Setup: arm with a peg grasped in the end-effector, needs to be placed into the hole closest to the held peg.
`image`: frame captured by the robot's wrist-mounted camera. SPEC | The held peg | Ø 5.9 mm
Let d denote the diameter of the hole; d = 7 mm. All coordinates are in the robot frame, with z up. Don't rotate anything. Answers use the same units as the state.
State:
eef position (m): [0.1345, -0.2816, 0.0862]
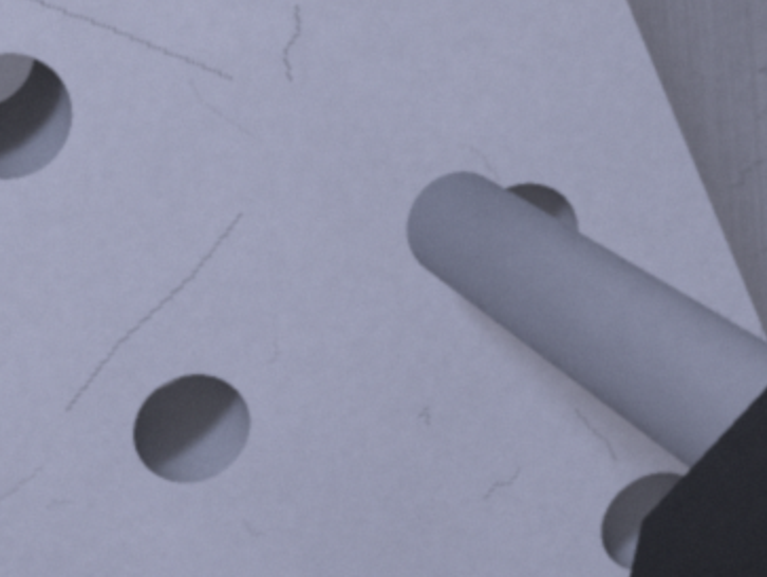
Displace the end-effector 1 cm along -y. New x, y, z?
[0.1345, -0.2916, 0.0862]
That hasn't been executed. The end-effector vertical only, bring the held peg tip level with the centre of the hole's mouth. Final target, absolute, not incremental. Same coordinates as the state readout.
[0.1345, -0.2816, 0.0818]
